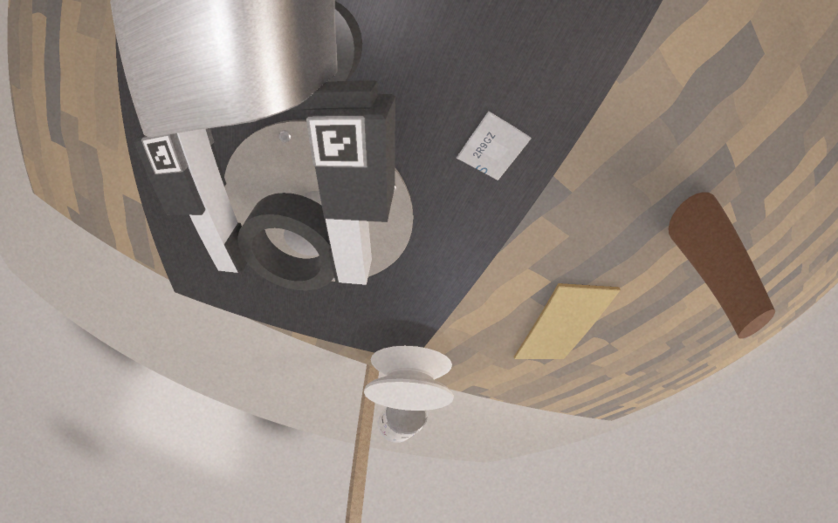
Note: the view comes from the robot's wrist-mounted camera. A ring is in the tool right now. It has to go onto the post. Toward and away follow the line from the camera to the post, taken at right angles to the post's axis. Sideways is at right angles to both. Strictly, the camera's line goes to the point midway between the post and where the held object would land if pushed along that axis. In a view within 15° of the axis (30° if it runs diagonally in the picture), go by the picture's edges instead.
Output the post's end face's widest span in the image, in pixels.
45
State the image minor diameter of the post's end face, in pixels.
31
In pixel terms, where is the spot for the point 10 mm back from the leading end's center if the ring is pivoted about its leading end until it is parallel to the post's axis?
(289, 248)
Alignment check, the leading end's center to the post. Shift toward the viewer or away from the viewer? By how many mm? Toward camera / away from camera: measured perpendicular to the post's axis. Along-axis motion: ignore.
10.4 mm away
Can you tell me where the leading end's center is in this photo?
(296, 233)
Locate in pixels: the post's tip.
(304, 239)
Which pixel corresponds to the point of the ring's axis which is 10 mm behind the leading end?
(289, 248)
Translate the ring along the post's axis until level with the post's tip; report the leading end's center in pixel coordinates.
(301, 223)
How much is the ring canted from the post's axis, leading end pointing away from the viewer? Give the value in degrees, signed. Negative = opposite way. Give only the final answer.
0
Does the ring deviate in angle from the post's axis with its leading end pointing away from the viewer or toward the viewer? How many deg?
0°
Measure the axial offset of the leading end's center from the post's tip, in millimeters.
8.4
